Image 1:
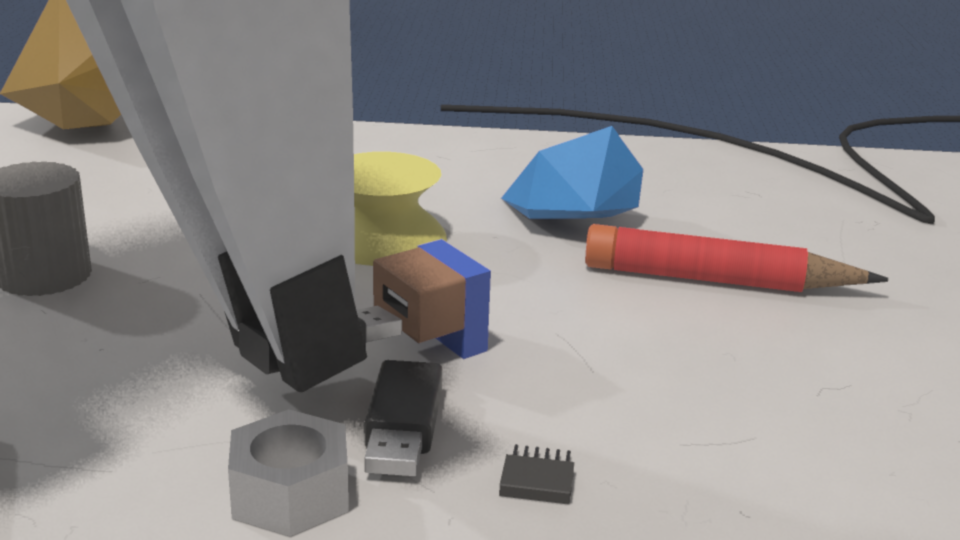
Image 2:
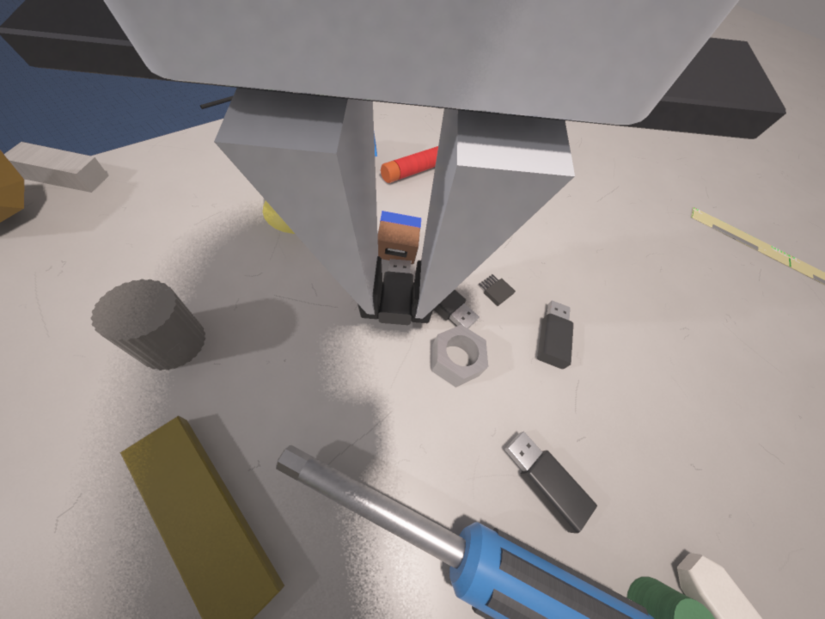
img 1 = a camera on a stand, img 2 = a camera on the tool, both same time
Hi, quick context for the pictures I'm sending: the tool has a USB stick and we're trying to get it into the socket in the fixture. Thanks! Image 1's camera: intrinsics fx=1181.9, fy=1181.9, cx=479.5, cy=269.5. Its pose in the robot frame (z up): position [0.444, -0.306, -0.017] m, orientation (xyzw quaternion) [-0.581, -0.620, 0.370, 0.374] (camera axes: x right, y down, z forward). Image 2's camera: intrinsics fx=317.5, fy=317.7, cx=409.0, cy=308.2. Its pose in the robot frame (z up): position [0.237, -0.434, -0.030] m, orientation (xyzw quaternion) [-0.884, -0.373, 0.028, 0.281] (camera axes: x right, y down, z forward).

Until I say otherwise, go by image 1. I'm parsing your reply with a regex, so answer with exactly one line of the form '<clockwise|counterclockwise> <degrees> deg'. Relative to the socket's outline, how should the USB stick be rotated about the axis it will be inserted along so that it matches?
clockwise 5.5 deg
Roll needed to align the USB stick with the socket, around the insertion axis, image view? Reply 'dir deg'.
cw 5.5
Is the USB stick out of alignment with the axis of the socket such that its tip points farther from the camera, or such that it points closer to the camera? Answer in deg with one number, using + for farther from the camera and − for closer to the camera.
3.9
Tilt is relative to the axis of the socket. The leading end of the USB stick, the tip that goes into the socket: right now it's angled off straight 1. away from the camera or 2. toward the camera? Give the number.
1
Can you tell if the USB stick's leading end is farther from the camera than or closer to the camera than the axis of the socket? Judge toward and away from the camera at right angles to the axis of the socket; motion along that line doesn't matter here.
Closer
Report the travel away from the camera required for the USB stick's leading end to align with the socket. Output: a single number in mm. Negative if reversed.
1
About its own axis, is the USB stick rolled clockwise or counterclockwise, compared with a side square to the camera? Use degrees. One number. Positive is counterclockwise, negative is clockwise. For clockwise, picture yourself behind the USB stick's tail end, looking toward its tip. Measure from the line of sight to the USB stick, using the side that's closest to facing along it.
-25.0
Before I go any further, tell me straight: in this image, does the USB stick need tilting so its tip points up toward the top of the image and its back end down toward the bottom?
Yes
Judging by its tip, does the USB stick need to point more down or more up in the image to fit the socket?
up
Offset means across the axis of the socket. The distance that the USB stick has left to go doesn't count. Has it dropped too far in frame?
Yes
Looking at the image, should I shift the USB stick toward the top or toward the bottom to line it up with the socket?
Shift it toward the top of the image.
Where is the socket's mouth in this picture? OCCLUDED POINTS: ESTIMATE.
(395, 301)
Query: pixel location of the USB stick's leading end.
(389, 320)
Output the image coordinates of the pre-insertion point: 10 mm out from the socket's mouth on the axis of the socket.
(363, 310)
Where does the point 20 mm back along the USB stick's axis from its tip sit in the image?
(324, 333)
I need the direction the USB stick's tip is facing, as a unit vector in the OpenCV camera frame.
[0.79, -0.15, 0.59]
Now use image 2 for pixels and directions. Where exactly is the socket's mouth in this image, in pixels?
(396, 252)
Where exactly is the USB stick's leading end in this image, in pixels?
(400, 262)
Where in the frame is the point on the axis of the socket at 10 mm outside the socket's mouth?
(394, 266)
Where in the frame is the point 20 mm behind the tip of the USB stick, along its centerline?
(397, 288)
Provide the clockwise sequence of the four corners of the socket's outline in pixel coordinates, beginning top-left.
(385, 247), (407, 251), (406, 257), (384, 253)
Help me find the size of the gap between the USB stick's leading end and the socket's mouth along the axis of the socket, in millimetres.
4
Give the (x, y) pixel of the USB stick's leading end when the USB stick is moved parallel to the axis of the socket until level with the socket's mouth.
(401, 257)
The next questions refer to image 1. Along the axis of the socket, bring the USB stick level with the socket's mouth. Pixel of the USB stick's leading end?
(401, 316)
